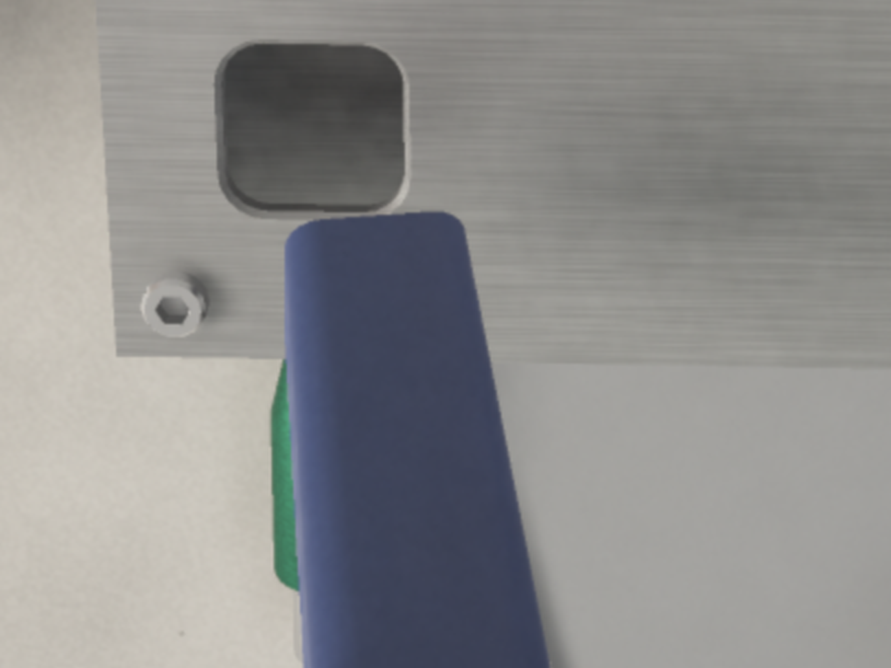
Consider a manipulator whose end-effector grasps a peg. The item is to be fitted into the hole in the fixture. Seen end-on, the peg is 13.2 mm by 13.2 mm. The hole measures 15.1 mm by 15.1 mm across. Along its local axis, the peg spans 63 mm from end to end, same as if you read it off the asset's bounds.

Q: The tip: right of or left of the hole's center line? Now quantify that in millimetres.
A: right, 8 mm
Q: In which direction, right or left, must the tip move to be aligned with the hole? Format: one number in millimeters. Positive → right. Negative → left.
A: -8
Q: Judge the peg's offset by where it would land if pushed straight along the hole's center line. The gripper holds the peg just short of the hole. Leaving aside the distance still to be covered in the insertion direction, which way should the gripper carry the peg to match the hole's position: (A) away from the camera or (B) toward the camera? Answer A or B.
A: B
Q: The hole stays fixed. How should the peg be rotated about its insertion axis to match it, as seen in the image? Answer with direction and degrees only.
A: counterclockwise 3 degrees
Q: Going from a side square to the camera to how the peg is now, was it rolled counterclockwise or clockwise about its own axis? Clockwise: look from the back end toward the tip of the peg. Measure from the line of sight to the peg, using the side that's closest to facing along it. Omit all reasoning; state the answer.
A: clockwise
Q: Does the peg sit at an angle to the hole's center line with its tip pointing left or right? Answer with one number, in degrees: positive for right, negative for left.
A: -16
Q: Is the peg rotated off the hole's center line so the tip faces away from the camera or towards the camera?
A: towards
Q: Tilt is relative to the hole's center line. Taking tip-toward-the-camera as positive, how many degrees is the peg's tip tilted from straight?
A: 14 degrees
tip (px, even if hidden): (373, 273)
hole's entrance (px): (312, 131)
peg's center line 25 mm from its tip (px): (411, 579)
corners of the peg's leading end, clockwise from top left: (293, 221), (456, 209), (447, 321), (292, 335)
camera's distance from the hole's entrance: 13.2 cm
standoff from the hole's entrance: 14 mm
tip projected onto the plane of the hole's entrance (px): (393, 185)
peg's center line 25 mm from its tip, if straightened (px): (324, 491)
